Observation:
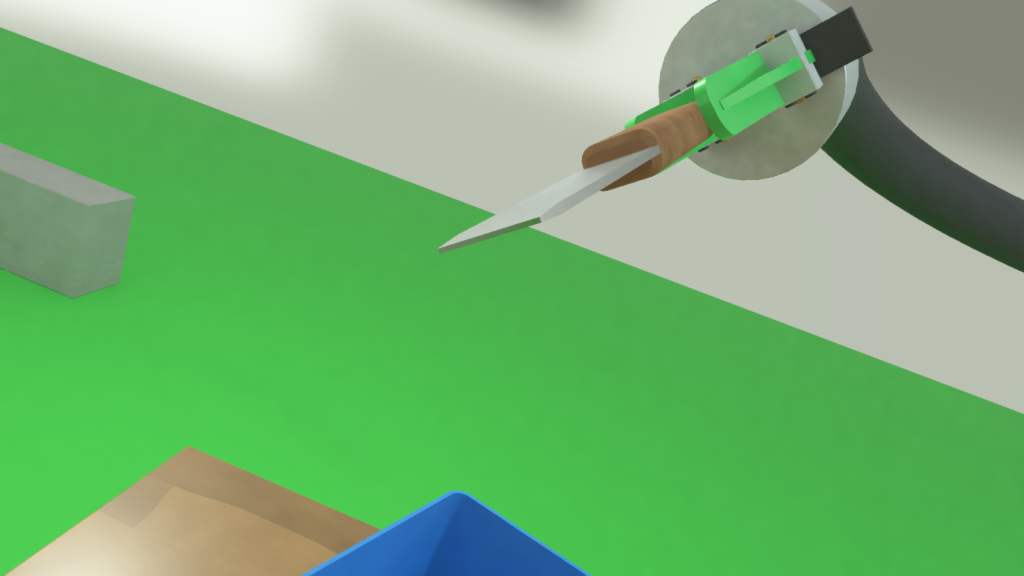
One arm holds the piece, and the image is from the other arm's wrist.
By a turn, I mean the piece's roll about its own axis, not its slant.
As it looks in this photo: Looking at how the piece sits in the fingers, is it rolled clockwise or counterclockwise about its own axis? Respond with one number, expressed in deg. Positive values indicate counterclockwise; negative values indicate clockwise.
-9.0
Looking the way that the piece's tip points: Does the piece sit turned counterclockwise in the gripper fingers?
yes
